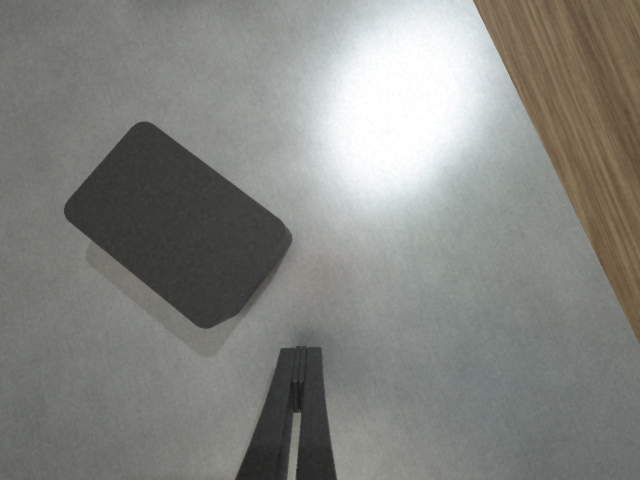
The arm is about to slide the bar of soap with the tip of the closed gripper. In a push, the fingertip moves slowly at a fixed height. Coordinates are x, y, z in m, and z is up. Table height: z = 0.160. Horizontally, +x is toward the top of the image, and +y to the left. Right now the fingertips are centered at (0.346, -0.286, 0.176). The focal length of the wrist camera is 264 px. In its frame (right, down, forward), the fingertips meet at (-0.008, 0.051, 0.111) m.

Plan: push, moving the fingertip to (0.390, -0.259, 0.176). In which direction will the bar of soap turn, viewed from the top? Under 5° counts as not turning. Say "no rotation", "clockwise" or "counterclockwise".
counterclockwise
